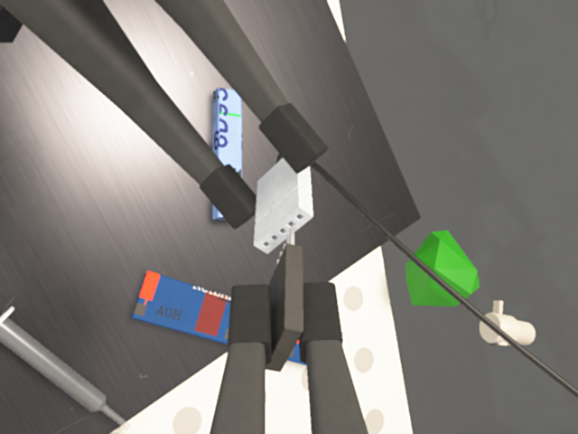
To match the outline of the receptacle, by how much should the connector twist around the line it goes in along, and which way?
Clockwise, 25.6°.
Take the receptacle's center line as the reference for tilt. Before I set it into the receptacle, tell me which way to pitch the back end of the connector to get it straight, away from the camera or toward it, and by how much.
Toward the camera by 2.0°
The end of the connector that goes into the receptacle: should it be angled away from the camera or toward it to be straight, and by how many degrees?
Away from the camera, 2.0°
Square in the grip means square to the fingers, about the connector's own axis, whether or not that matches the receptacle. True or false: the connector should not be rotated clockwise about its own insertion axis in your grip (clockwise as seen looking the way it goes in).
True
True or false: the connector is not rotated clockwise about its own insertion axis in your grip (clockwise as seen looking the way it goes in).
False
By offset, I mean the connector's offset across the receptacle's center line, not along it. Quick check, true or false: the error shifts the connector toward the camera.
False
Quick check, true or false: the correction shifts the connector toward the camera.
True
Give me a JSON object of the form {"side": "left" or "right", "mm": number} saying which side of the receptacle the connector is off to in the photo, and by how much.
{"side": "right", "mm": 0.7}
